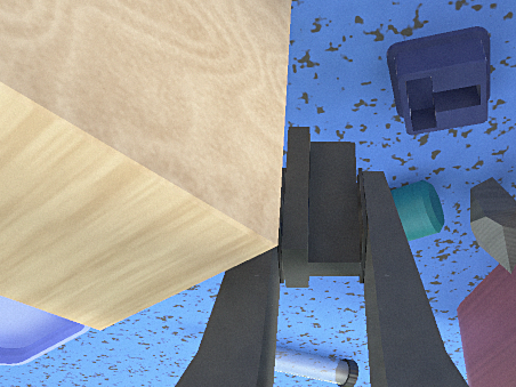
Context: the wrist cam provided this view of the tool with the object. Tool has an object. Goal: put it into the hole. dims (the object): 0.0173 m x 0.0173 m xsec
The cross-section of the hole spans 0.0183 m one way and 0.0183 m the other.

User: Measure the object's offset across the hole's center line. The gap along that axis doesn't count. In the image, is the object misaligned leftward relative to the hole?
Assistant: Yes
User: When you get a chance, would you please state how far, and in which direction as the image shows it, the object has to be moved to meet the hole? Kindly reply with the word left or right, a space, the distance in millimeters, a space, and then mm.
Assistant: right 32.9 mm
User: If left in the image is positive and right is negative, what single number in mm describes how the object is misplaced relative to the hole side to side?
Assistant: +32.9 mm
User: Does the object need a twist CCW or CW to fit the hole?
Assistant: It needs a 14° twist CCW.
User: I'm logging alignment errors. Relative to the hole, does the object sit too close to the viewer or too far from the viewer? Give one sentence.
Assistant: It sits too far from the viewer.
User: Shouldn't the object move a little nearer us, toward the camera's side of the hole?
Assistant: Yes
